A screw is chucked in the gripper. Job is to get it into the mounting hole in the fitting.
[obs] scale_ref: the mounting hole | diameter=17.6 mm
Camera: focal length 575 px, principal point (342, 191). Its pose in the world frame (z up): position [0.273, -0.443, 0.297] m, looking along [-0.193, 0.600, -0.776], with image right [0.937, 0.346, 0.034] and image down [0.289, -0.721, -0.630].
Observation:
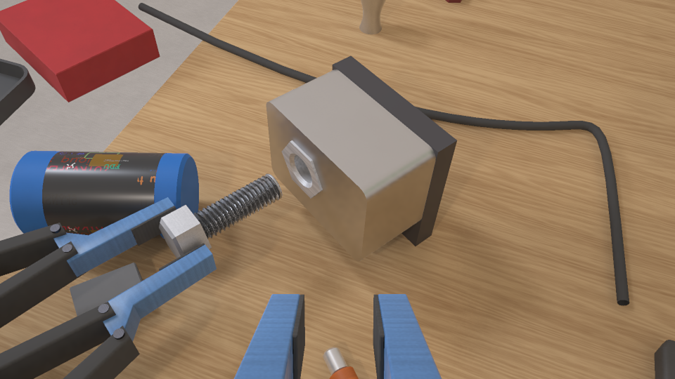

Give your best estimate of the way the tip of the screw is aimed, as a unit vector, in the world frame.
[0.52, 0.86, 0.00]
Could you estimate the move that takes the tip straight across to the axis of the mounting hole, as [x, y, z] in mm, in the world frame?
[0.1, -0.1, 0.6]
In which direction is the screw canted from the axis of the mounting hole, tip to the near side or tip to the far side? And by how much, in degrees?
0°
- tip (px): (274, 185)
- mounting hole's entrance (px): (300, 170)
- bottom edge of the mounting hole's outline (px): (308, 184)
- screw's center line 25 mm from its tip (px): (234, 207)
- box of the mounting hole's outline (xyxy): [291, 156, 310, 184]
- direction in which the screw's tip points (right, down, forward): [0.78, -0.47, 0.41]
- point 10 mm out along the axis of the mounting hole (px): (285, 179)
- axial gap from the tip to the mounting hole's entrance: 17.3 mm
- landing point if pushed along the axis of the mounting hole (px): (300, 171)
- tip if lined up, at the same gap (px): (274, 185)
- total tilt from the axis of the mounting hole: 0°
